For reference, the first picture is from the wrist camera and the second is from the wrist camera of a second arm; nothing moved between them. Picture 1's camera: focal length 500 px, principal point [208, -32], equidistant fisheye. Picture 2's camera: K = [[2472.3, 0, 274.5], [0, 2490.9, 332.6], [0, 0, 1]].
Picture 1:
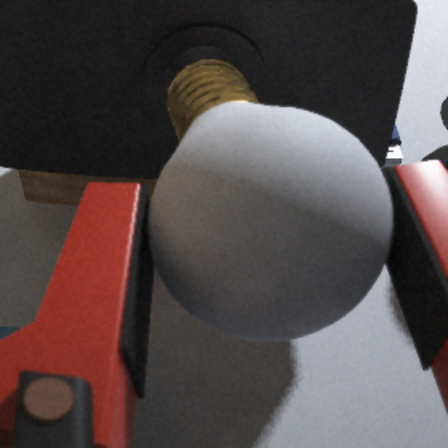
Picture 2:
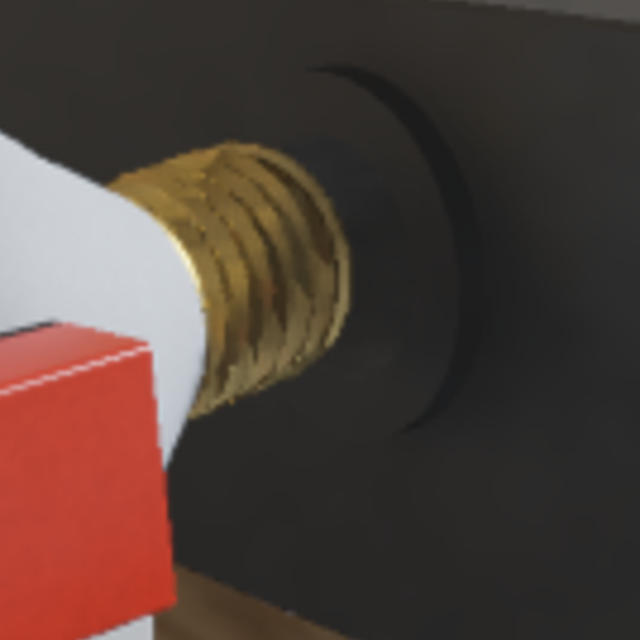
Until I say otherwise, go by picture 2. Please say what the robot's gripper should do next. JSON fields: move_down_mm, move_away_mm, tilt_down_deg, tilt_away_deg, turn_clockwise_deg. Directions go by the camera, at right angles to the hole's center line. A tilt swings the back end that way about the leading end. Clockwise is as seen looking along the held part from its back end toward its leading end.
{"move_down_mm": 1.1, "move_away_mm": 0.3, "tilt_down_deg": -5, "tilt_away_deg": 13, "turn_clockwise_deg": 0}
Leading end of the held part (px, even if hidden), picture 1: [205, 92]
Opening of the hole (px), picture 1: [205, 82]
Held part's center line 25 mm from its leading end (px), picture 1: [243, 170]
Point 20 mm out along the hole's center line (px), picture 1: [206, 137]
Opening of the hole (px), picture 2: [331, 257]
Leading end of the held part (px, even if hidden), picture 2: [262, 257]
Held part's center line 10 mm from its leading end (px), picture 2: [171, 292]
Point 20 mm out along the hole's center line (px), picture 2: [104, 313]
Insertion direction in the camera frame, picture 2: [0.77, -0.21, 0.60]
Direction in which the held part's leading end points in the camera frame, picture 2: [0.60, -0.25, 0.76]
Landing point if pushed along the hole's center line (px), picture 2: [330, 241]
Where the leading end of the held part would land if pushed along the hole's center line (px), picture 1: [205, 77]

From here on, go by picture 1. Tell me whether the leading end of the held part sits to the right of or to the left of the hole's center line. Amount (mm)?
0 mm
